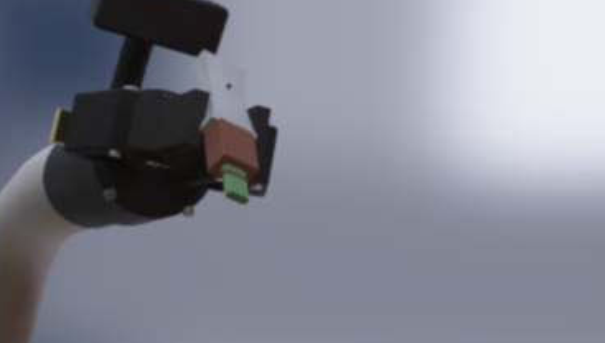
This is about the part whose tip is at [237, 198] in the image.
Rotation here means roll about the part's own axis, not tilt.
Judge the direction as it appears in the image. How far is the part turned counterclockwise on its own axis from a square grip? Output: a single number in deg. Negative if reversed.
-13
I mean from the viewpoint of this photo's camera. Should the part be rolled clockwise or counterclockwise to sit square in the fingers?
counterclockwise
